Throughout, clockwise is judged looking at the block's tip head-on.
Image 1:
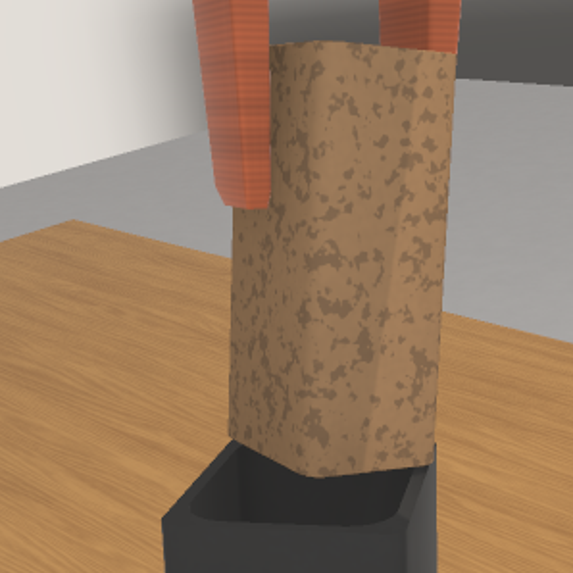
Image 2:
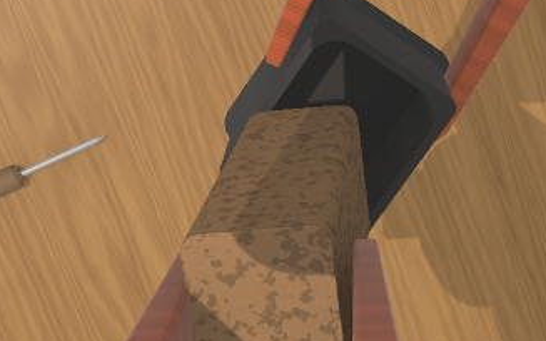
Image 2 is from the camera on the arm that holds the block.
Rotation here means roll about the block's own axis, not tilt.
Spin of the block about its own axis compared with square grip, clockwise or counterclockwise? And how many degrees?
5 degrees clockwise

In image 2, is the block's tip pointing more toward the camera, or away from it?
away
